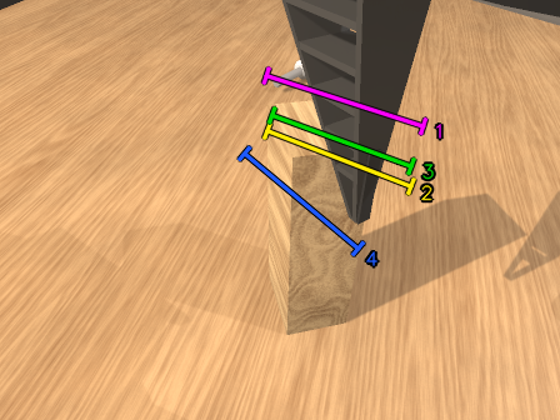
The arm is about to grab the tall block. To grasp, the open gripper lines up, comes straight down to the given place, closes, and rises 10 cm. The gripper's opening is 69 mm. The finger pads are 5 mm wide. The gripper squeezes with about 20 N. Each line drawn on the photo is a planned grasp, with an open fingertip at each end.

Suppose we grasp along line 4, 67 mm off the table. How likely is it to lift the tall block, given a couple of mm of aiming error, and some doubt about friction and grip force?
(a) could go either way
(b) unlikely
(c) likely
c
